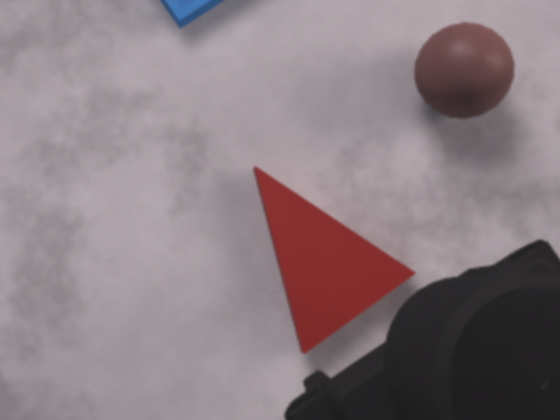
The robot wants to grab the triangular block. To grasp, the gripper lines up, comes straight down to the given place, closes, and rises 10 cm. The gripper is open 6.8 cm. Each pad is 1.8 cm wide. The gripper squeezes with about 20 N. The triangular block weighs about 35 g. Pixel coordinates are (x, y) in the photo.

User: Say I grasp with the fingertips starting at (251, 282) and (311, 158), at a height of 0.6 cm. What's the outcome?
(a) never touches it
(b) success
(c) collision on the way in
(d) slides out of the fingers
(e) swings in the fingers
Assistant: b
